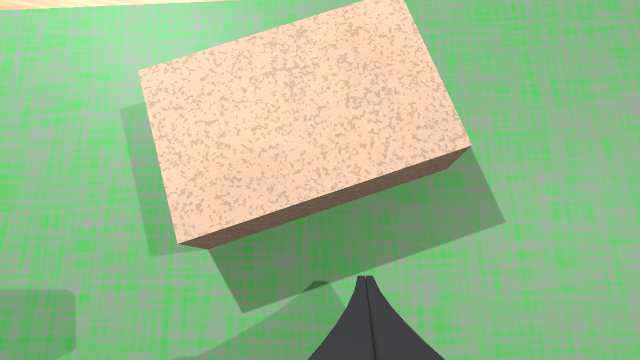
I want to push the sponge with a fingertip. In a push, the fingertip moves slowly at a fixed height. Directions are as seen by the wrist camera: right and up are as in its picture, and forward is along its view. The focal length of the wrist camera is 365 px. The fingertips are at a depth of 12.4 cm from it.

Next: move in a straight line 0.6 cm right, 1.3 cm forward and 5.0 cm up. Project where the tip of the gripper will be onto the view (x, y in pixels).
(376, 149)

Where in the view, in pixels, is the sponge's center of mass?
(300, 122)

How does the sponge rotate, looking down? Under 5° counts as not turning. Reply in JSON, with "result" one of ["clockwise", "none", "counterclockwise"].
{"result": "counterclockwise"}
